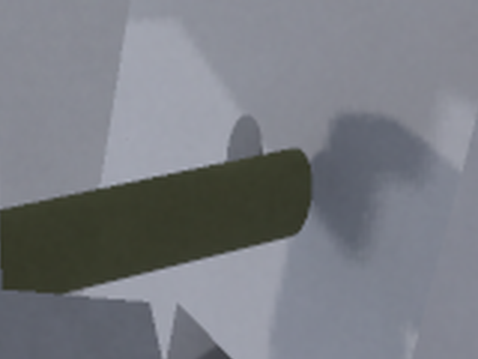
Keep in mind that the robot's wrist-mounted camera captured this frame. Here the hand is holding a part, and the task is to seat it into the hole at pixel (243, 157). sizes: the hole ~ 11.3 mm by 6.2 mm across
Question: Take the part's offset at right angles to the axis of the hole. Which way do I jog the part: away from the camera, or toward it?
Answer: away

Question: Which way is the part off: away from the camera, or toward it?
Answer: toward

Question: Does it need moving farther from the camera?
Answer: Yes.

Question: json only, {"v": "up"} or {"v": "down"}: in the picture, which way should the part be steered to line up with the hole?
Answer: {"v": "up"}
